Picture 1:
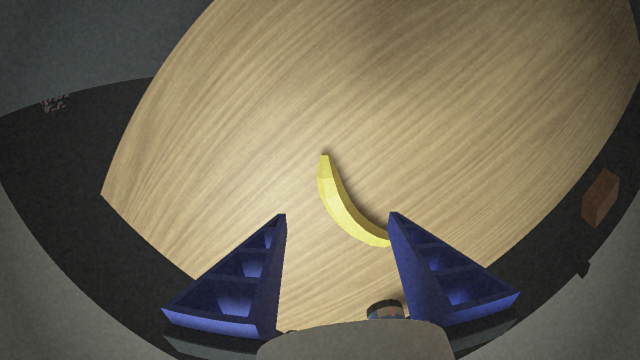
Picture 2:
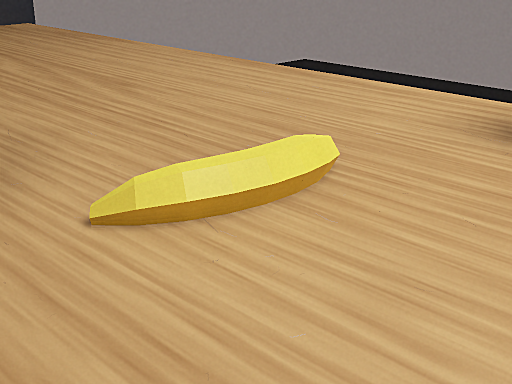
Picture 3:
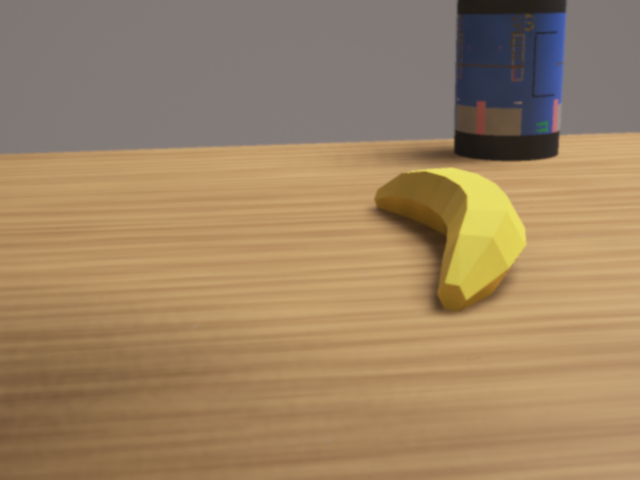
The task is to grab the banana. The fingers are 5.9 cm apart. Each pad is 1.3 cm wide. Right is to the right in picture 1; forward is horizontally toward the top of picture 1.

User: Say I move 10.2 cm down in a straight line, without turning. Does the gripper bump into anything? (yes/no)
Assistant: no
